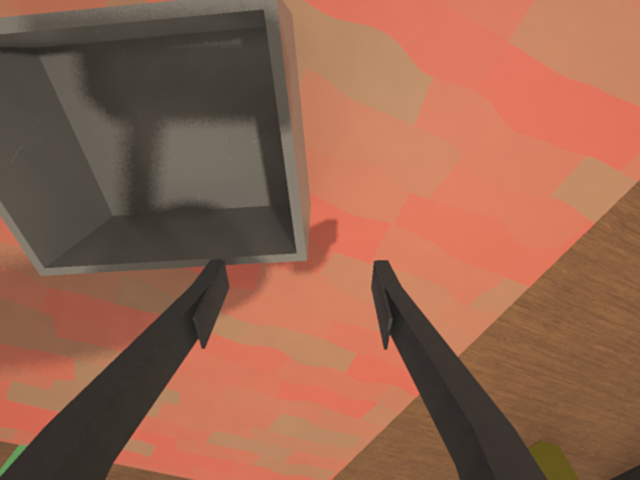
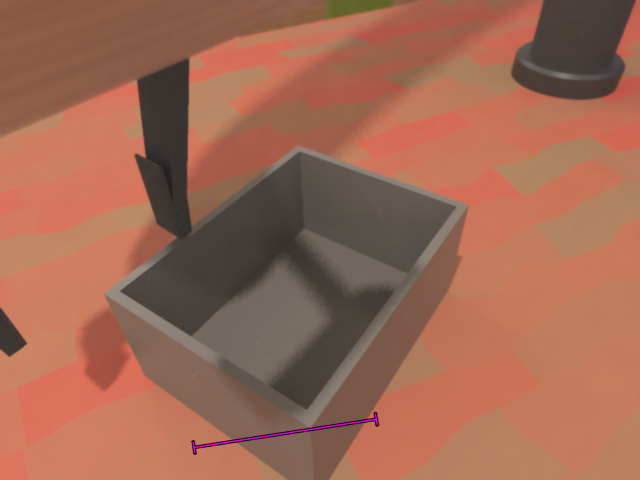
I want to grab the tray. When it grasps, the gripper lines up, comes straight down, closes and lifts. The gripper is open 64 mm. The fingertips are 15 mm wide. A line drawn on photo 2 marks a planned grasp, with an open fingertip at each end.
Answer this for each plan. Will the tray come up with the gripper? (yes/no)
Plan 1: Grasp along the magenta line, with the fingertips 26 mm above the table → no
